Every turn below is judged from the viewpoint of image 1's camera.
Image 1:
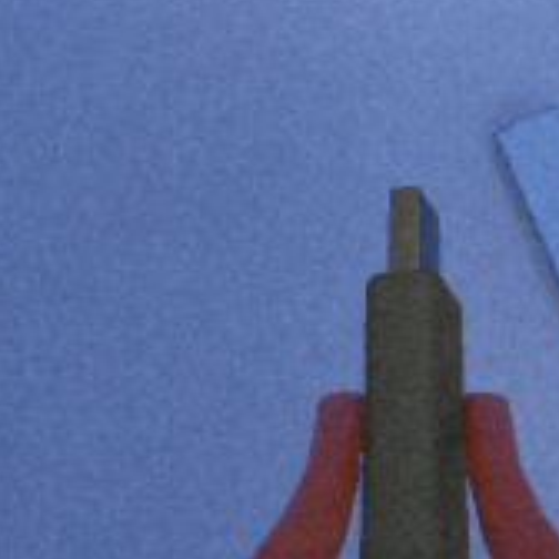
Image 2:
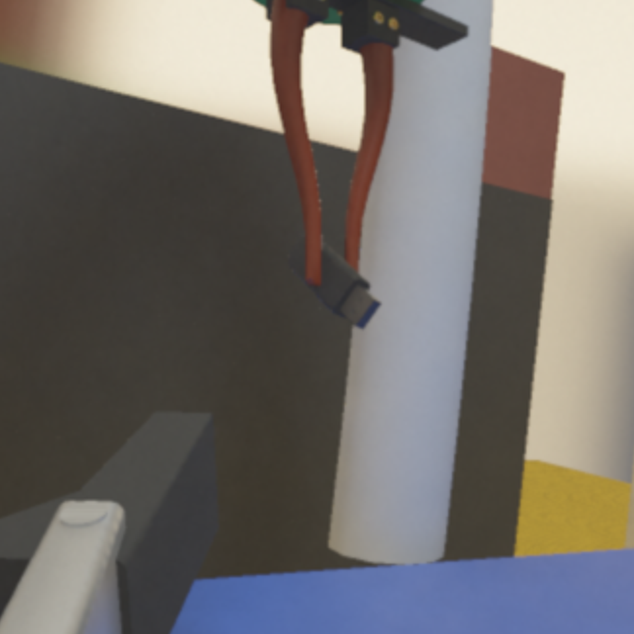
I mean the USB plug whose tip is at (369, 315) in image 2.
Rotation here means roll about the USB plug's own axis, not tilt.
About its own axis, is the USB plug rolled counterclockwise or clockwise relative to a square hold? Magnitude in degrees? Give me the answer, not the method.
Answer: 15° counterclockwise
